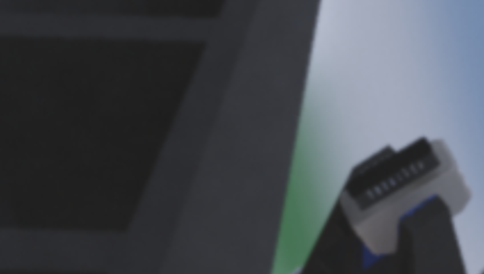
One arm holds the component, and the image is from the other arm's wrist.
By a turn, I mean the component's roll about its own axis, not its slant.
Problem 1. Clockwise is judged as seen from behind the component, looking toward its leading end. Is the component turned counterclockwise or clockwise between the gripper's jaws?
Counterclockwise

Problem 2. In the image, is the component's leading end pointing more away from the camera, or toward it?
Toward

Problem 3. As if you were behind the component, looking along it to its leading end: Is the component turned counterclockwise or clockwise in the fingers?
Counterclockwise
